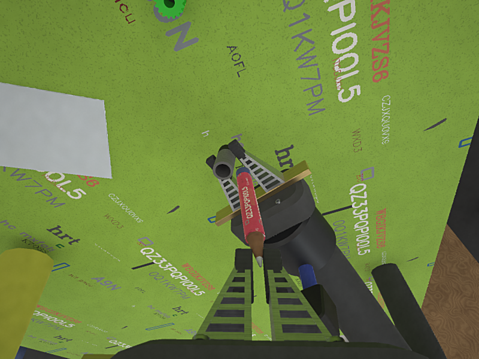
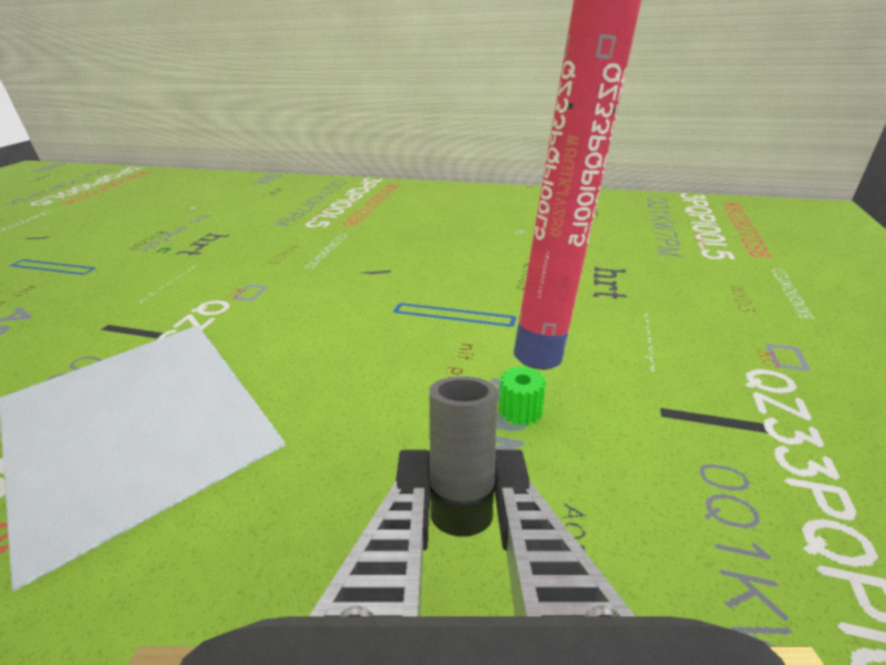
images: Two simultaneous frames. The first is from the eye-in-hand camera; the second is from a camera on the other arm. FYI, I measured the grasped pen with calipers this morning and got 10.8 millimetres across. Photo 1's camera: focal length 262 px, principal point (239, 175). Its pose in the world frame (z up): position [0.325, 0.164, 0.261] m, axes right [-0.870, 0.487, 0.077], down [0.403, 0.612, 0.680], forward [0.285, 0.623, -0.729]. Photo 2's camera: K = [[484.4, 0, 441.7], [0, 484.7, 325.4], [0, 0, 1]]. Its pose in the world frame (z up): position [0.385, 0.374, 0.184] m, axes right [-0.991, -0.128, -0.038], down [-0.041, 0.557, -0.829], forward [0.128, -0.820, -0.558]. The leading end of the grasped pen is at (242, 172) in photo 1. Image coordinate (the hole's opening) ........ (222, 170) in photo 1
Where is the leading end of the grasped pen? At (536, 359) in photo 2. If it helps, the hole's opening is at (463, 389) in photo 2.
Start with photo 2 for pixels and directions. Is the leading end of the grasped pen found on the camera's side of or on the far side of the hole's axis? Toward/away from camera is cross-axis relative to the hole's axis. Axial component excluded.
camera's side
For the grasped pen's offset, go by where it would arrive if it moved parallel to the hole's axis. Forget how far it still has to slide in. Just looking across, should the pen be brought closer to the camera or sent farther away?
farther away
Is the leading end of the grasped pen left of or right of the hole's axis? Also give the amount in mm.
16.6 mm right
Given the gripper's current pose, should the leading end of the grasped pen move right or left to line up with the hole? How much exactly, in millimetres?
16.6 mm left
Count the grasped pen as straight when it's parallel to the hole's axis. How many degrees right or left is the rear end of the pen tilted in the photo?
6° right.
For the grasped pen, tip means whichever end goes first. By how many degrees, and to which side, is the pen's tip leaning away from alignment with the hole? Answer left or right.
6 degrees, left
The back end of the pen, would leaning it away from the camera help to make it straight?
Yes
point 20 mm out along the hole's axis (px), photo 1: (219, 183)
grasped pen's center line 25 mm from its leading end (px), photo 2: (558, 250)
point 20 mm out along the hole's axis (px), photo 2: (464, 310)
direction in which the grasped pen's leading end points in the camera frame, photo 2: [-0.09, 0.91, 0.42]
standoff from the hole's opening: 10.3 mm
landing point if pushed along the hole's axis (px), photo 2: (534, 401)
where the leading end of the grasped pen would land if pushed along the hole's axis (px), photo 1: (243, 166)
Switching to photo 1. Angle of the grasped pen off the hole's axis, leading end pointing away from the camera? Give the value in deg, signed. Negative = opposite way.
-1
